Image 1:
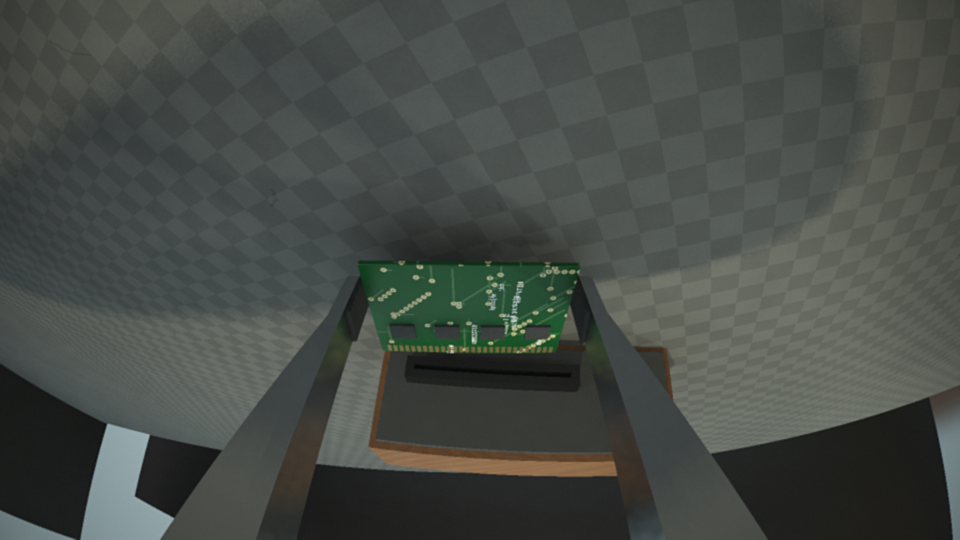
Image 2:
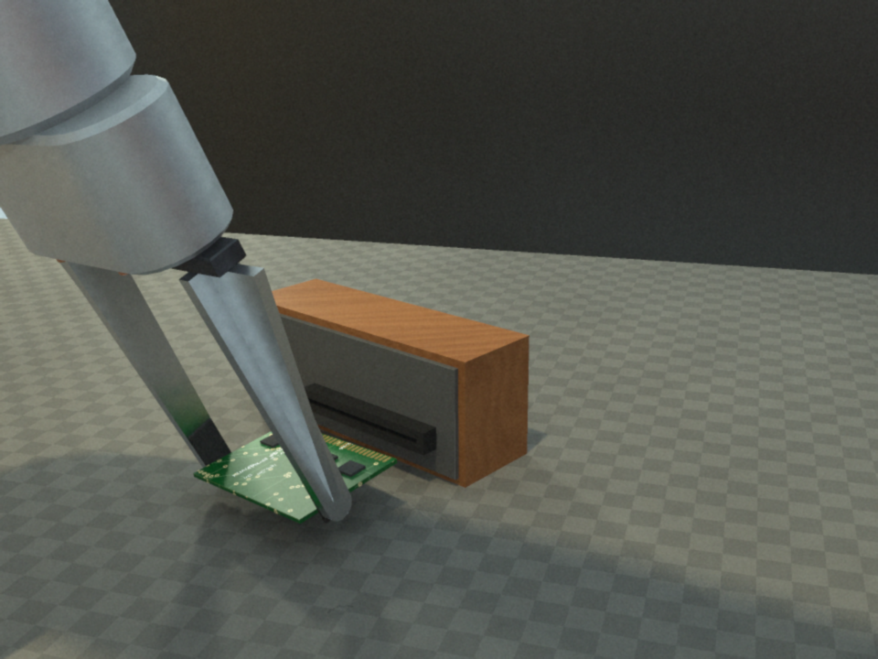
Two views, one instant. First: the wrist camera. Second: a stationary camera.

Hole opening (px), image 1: (492, 371)
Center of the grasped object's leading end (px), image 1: (469, 350)
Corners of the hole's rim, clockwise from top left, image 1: (415, 363), (570, 372), (570, 377), (415, 368)
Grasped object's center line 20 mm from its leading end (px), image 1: (468, 316)
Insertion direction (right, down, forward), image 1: [0.01, 0.58, 0.82]
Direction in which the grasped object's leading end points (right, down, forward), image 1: [-0.02, 0.67, 0.75]
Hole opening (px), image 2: (359, 420)
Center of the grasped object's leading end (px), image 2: (340, 441)
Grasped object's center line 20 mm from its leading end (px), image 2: (297, 465)
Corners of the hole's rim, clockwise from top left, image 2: (307, 397), (415, 439), (415, 444), (308, 402)
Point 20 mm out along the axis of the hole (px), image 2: (319, 437)
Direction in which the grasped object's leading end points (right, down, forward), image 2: [0.67, -0.35, 0.65]
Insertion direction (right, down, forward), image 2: [0.67, -0.25, 0.70]
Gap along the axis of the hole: 18 mm
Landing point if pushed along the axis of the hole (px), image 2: (374, 425)
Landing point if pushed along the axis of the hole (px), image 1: (470, 370)
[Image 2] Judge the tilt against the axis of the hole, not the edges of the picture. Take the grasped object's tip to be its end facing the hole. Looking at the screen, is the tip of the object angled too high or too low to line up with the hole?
Too high
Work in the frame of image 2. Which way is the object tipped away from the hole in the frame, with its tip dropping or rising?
rising
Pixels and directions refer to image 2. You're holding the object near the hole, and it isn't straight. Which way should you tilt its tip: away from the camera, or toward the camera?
away
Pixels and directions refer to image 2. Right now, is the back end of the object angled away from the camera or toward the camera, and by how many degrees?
Away from the camera, 4 degrees
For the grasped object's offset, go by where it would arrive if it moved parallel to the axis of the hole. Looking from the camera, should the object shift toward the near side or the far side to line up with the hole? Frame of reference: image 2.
Far side
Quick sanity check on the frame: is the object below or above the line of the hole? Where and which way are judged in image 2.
Below
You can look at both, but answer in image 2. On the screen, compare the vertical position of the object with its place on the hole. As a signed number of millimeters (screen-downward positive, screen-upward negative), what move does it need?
-4 mm
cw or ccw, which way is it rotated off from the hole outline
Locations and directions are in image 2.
ccw
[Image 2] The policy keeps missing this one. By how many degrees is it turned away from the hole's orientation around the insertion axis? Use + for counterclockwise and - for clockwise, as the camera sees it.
4°
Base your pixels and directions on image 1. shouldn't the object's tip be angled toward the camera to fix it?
no
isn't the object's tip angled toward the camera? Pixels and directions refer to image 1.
yes
